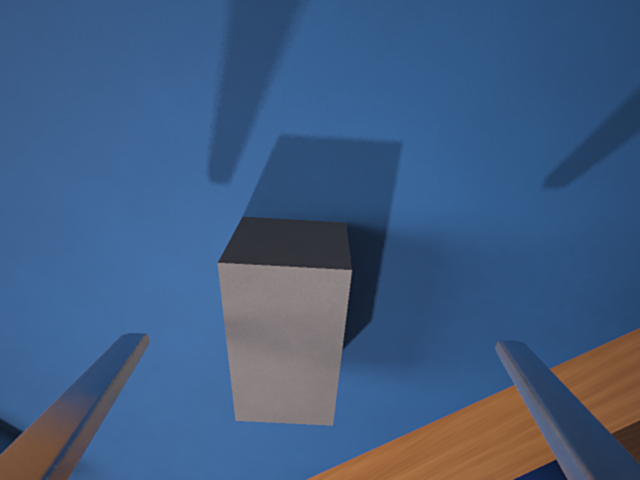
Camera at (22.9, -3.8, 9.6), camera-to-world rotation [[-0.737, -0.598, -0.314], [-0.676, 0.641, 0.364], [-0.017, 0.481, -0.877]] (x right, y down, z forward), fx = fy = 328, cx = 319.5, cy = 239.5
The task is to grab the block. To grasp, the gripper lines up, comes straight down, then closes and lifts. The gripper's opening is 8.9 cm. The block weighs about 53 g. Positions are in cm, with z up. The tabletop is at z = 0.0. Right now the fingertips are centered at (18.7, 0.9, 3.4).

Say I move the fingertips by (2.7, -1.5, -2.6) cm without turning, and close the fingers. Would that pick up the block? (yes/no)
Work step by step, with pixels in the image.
Open fingertips: (133, 194) and (446, 199)
Their height above the table: 0.8 cm
Way in: clear.
Between the pads: nothing. They close 0.8 cm to the side of it.
Answer: no
